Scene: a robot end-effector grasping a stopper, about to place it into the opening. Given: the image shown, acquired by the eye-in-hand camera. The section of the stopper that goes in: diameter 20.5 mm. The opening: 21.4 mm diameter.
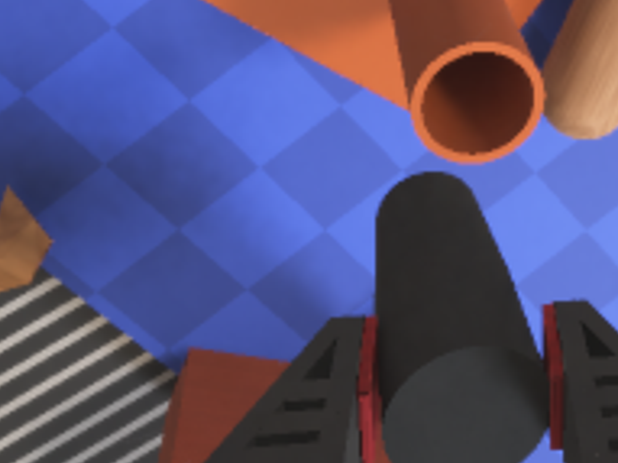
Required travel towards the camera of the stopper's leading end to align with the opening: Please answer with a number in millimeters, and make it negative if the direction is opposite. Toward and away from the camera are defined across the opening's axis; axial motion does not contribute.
5.2

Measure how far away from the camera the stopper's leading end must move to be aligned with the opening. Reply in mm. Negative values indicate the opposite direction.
-5.2

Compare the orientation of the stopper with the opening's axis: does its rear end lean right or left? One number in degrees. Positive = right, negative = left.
1

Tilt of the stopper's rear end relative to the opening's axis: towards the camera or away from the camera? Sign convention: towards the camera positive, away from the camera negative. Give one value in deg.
0
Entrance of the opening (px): (478, 103)
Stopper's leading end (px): (427, 216)
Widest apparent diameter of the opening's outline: 116 px
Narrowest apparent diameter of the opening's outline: 100 px
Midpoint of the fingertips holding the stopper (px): (461, 343)
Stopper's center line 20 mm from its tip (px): (443, 294)
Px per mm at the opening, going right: 5.4
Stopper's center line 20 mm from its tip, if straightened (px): (442, 295)
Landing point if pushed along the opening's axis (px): (414, 148)
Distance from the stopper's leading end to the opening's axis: 14.4 mm
